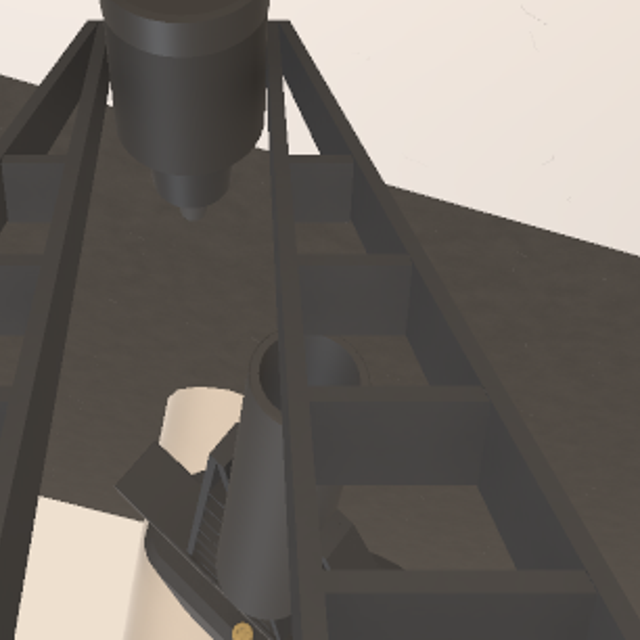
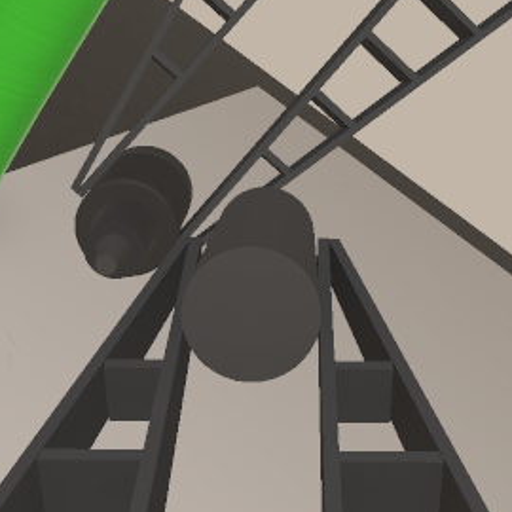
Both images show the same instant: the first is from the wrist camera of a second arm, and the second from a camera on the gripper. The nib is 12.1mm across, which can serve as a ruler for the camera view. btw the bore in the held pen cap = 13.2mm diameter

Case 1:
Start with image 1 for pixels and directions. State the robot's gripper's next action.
Swing the held pen cap's rear end 5 degrees right and 6 degrees away from the camera, pivoting on its leading end. Move the held pen cap 16.1 mm left and 22.9 mm away from the camera. Then slide it straight on.
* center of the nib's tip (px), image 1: x=193, y=210
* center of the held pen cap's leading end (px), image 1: x=309, y=376
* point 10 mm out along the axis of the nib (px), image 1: x=195, y=251
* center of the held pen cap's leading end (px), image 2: x=265, y=234
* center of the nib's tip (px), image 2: x=105, y=265
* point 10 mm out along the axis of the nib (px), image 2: x=94, y=286
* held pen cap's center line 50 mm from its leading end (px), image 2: x=251, y=312
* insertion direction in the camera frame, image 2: [0.00, -0.30, 0.95]
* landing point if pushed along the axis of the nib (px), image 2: x=266, y=228
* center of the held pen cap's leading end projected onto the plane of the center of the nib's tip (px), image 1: x=311, y=362
